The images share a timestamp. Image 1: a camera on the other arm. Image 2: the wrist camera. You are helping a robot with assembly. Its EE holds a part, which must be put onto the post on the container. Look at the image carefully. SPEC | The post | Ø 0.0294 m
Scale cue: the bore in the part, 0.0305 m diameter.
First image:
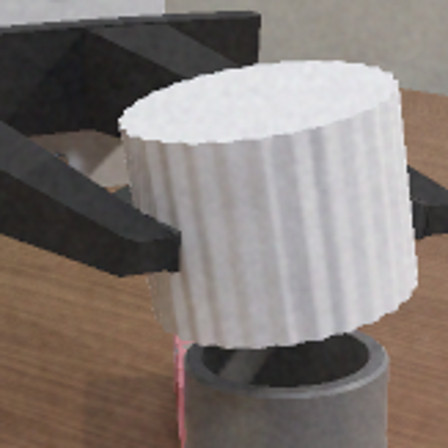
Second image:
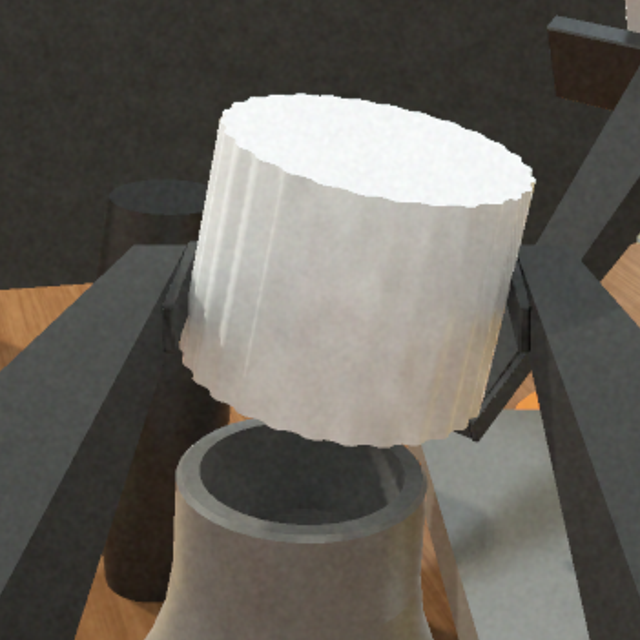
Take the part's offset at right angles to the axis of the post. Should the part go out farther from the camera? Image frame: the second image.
No

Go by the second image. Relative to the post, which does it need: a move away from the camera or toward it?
toward

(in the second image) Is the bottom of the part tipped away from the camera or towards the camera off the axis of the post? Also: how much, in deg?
2° away

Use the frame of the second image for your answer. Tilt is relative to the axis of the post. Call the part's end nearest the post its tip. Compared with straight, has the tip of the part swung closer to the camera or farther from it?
farther

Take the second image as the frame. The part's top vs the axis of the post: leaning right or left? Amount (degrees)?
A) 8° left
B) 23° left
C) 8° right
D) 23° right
C
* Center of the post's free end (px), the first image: (285, 353)
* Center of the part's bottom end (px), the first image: (285, 291)
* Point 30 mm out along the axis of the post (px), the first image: (285, 151)
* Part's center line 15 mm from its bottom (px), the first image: (270, 189)
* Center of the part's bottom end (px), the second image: (332, 365)
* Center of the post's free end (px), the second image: (302, 470)
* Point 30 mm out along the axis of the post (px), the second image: (316, 226)
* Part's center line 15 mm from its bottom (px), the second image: (356, 249)
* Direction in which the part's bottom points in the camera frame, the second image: [-0.20, 0.95, 0.23]
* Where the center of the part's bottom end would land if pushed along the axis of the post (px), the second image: (326, 454)
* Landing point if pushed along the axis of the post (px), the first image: (285, 367)

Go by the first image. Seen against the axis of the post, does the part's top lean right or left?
Left

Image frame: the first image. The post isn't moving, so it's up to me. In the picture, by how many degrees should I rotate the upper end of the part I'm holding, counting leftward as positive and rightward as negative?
-7°
